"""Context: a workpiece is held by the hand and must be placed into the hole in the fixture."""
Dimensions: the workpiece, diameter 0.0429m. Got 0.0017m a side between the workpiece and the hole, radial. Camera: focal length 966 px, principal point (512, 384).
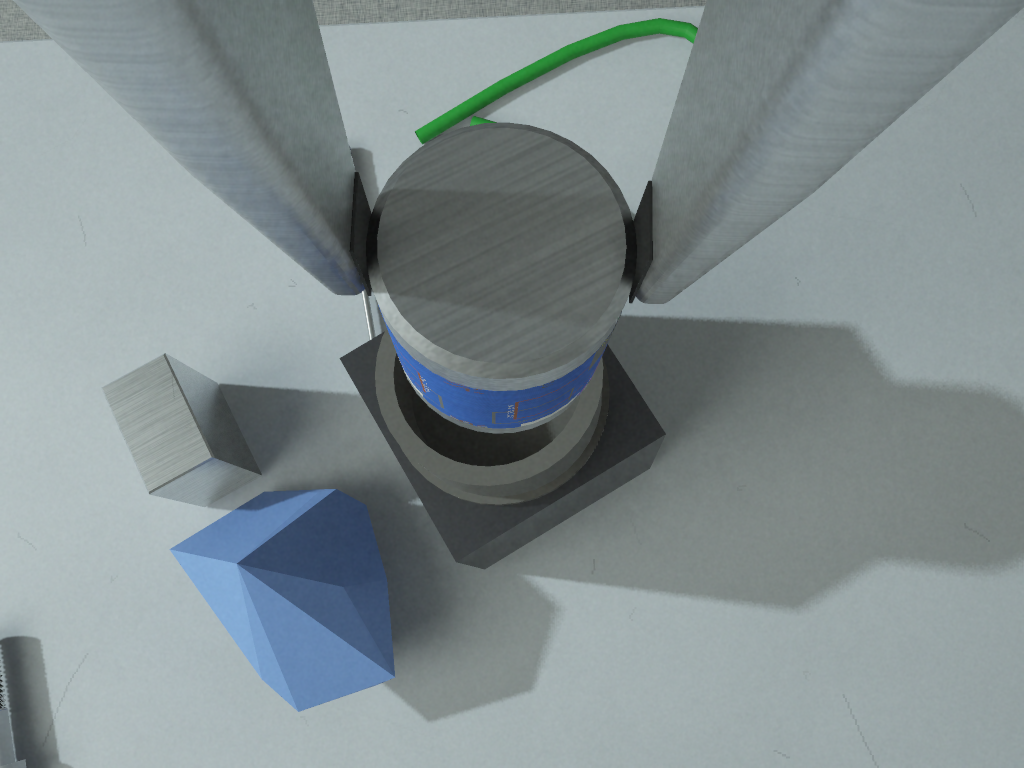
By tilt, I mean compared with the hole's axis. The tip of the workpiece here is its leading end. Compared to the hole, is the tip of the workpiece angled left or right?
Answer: Left.

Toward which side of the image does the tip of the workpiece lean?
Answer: Left

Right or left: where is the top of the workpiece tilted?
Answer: right

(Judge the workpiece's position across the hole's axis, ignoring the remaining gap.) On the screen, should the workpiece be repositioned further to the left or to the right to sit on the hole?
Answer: It should be repositioned further to the left.

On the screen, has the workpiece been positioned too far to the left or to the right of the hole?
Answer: It has been positioned too far to the right.

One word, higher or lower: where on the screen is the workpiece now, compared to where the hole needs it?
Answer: higher
